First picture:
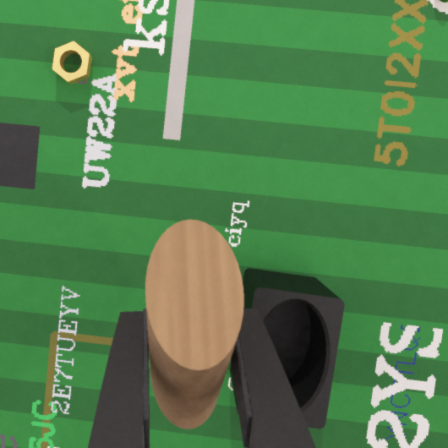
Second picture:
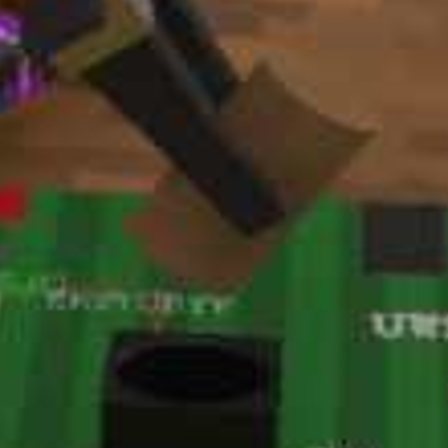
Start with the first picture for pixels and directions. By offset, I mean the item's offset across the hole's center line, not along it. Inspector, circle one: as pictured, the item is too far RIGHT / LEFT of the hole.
Left

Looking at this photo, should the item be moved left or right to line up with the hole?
It should be moved right.

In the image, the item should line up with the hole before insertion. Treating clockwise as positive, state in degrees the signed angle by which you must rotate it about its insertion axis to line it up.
+10°

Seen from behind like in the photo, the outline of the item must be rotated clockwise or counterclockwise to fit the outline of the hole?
clockwise

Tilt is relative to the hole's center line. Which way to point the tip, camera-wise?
Toward the camera.

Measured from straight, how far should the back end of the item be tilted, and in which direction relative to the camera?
33°, away from the camera

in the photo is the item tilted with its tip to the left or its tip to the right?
left

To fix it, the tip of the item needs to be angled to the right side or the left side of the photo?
It needs to be angled to the right side.

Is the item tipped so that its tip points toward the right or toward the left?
Its tip points toward the left.
